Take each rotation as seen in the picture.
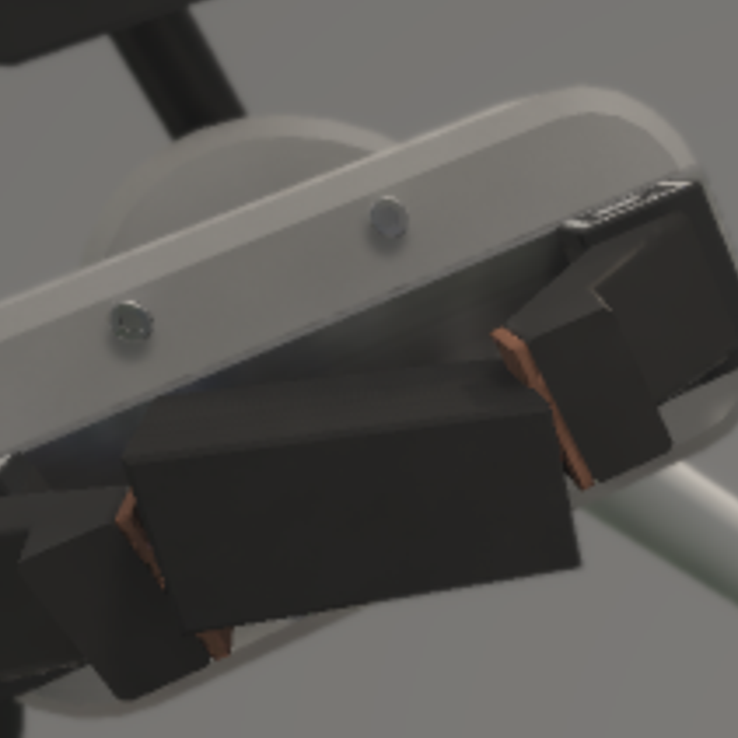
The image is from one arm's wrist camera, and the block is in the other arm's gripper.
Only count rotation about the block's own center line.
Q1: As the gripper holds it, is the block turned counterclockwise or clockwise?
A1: Clockwise
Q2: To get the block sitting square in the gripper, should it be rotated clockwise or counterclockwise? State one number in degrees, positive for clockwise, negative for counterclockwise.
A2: -16
